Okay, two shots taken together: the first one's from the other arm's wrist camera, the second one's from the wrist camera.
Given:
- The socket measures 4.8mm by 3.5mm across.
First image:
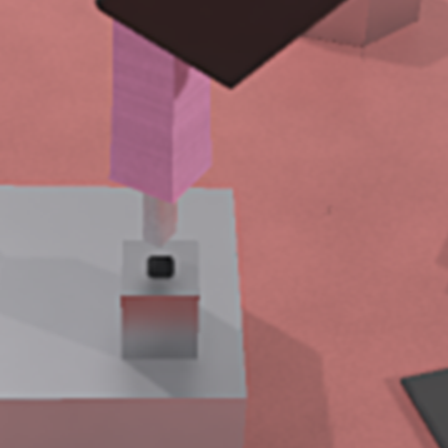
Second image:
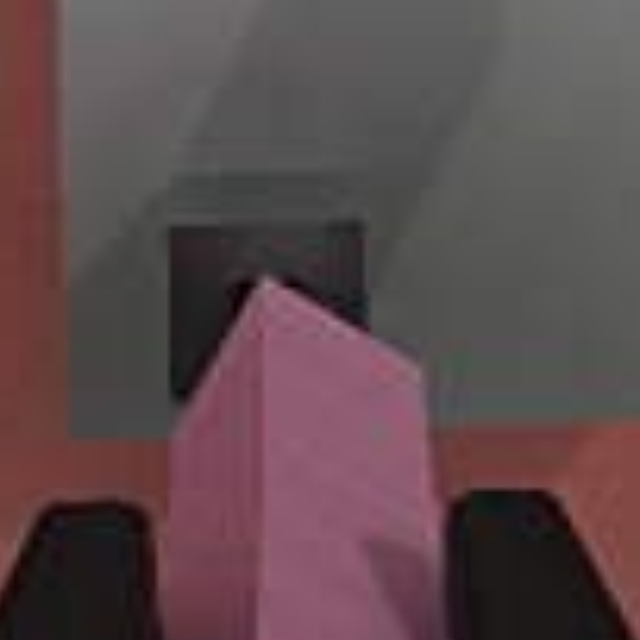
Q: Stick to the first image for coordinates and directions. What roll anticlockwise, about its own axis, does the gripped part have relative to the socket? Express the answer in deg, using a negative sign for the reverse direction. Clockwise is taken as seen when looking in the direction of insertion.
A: -32
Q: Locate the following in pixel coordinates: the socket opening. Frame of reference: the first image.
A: [160, 266]
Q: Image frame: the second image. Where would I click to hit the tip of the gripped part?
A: [296, 332]
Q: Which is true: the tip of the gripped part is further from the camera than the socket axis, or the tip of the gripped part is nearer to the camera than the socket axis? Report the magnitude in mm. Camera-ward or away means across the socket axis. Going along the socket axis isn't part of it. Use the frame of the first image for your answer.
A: further, 1 mm
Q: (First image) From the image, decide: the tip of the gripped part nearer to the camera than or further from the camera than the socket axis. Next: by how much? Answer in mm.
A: further, 1 mm
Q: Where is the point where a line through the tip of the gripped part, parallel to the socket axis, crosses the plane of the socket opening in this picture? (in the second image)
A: [293, 307]
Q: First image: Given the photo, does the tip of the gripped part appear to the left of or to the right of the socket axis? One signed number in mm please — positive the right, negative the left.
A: 0
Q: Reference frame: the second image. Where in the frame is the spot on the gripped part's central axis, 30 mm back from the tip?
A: [302, 606]
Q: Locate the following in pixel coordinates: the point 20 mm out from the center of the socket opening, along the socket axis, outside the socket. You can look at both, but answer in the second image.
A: [276, 461]
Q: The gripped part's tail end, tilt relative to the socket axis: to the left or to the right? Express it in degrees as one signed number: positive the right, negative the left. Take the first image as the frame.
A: 0
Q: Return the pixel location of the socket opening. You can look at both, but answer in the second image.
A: [267, 311]
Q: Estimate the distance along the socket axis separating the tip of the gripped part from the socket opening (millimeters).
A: 4 mm
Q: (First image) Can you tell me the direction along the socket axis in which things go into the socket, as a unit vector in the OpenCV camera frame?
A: [-0.08, 0.82, 0.57]
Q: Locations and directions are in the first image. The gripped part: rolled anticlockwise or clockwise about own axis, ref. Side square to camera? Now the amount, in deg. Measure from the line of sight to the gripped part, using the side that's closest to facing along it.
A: clockwise, 31 degrees
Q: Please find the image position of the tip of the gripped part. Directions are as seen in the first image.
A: [159, 235]
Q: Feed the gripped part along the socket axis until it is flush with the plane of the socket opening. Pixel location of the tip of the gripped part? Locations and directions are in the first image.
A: [159, 259]
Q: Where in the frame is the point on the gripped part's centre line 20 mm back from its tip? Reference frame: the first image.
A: [161, 99]
